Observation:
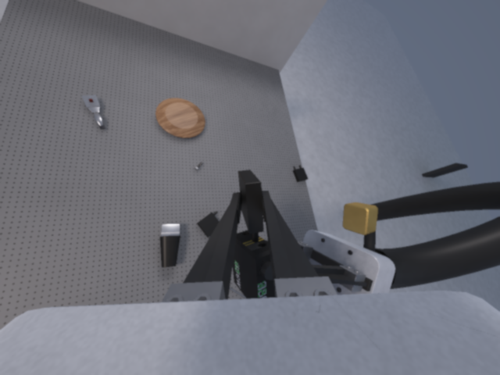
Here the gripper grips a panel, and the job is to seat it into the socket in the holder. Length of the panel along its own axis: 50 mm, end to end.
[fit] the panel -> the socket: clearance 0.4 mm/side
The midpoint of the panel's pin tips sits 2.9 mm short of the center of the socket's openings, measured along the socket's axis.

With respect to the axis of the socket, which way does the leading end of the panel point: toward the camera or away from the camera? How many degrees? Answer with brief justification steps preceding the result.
If it were straight, the panel would be seen about 65° from end-on
It's seen about 58° from end-on
Its tail end leans 65 - 58 = 7° toward the camera, so its leading end points away from the camera
Answer: Away, 7°
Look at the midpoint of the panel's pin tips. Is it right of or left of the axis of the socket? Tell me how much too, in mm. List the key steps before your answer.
Leading end at (252, 232), socket at (253, 238)
Gap along the axis ≈ 2.9 mm
Pushed straight in, it lands at (252, 235)
Its miss has a component of 0.7 px left
Scale that way ≈ 1.2 px/mm
Offset = 0.7 / 1.2 = 0.6 mm
Answer: Left, 0.6 mm
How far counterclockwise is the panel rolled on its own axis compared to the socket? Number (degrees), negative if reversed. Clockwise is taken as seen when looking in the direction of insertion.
-20
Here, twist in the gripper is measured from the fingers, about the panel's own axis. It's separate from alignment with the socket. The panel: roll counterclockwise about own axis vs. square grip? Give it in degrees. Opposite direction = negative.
11
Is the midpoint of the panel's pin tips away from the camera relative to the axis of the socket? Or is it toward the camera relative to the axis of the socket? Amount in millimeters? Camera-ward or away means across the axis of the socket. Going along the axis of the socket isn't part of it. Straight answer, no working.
Away, 4.9 mm
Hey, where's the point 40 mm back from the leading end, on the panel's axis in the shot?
(249, 187)
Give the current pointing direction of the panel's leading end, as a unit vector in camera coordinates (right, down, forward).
[0.07, 0.94, 0.32]
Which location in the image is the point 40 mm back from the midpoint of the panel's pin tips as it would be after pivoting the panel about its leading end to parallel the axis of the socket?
(248, 186)
